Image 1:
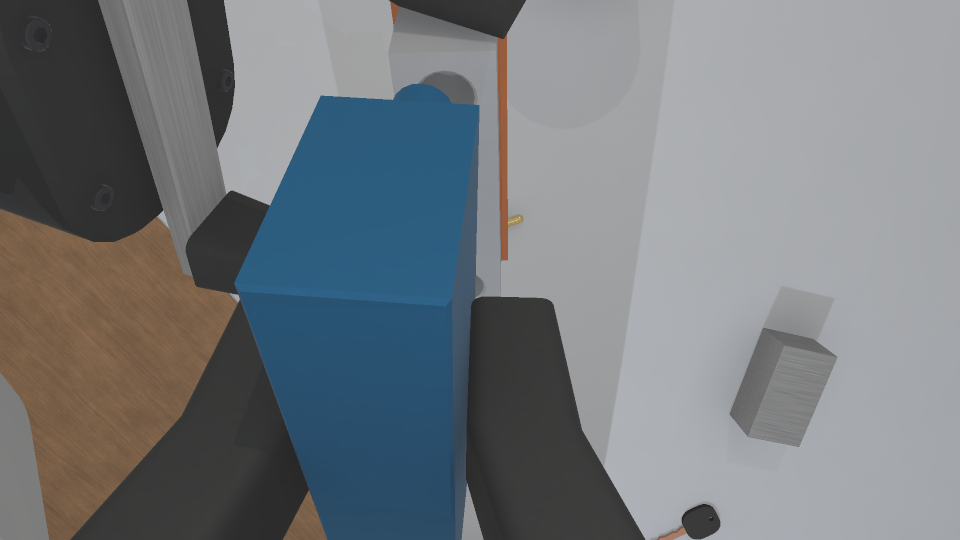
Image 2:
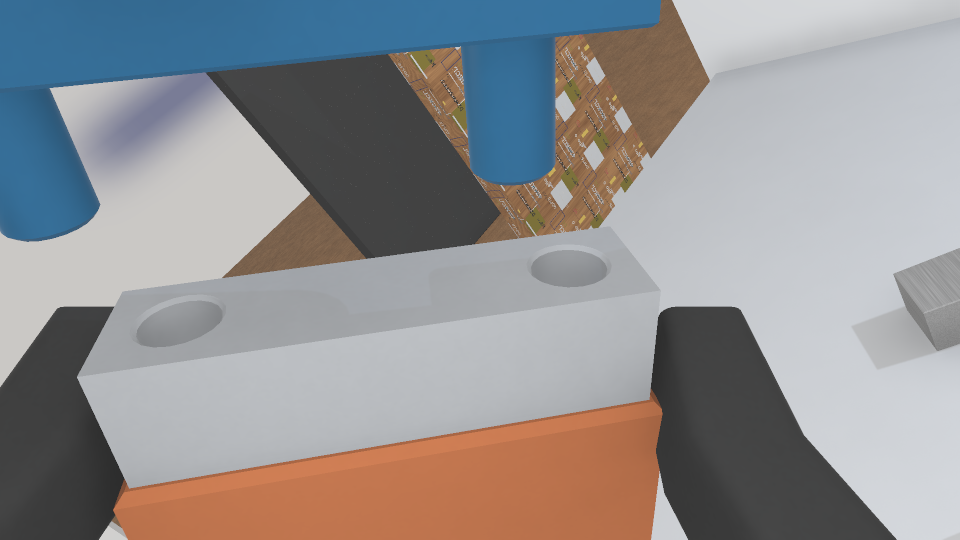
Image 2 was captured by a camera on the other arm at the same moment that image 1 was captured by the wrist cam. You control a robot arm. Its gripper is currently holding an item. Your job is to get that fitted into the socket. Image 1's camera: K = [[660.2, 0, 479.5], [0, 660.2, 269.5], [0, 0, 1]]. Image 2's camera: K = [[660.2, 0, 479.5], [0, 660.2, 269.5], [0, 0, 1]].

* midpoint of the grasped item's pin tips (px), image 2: (289, 194)
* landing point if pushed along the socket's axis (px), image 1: (435, 174)
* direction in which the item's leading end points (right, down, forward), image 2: [0.06, 0.83, 0.56]
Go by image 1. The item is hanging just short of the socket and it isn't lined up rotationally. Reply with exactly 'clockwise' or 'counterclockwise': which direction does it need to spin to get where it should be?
counterclockwise
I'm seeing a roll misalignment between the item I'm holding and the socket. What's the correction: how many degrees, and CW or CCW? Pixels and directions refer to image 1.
3° CCW
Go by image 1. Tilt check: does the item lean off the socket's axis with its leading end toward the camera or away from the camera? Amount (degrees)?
away, 1°
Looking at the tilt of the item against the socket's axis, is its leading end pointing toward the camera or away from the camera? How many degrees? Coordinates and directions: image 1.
away, 1°
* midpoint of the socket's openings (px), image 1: (454, 206)
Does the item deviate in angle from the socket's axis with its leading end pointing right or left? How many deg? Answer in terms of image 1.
right, 3°
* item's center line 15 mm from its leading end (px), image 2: (246, 23)
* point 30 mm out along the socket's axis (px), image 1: (444, 352)
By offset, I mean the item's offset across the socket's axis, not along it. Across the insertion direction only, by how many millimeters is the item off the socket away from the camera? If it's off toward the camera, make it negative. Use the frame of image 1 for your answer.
-6 mm
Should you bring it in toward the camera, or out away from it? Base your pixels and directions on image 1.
Out away from it
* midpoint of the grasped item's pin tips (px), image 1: (429, 231)
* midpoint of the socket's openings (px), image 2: (381, 290)
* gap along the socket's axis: 13 mm
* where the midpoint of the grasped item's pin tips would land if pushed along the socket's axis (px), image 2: (315, 314)
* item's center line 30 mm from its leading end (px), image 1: (395, 407)
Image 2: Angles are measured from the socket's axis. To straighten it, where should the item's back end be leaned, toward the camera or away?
It should be leaned away from the camera.
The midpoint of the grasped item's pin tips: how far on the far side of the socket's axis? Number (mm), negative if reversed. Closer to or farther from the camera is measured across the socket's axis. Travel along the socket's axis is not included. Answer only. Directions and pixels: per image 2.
-2
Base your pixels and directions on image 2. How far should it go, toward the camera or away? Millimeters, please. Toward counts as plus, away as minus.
-2 mm
